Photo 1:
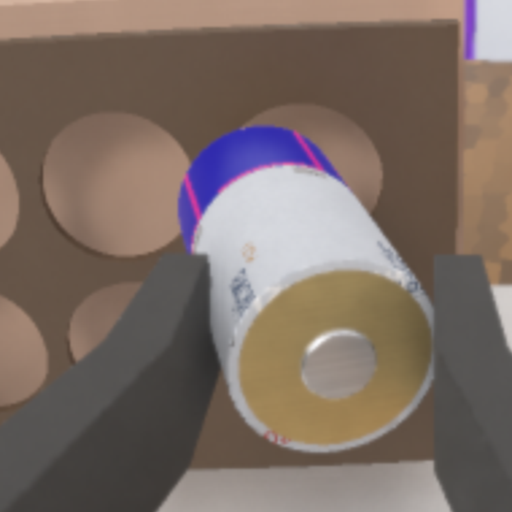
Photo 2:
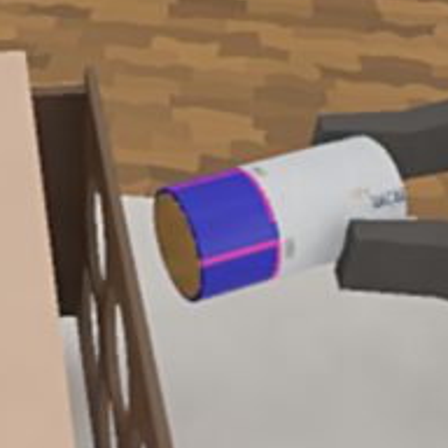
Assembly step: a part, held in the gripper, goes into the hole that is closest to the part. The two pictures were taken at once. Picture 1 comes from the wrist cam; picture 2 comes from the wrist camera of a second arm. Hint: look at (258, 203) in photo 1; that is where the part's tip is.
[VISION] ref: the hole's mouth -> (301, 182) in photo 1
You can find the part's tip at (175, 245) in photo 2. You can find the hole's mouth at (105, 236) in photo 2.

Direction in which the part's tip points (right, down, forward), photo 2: [-0.94, 0.22, -0.26]
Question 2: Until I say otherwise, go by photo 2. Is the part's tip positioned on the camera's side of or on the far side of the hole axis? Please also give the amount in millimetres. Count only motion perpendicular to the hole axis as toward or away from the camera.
6 mm to the camera's side
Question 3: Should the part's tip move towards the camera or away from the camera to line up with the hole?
Away
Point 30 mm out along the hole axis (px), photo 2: (237, 227)
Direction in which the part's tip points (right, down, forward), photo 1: [-0.33, -0.35, 0.88]
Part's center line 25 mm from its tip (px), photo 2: (277, 217)
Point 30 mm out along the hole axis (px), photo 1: (296, 261)
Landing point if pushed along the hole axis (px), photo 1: (263, 169)
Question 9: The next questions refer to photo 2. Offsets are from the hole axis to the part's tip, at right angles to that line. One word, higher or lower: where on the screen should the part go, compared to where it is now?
higher
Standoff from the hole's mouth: 14 mm
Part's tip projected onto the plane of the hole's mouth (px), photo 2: (110, 250)
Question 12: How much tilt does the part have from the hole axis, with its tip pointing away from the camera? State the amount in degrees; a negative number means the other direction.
-8
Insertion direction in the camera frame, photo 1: [-0.10, -0.39, 0.92]
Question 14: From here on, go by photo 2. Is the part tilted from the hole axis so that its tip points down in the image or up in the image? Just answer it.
Down
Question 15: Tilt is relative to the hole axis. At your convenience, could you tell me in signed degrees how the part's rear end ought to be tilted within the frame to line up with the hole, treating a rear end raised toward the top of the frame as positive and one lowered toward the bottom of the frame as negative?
-11°
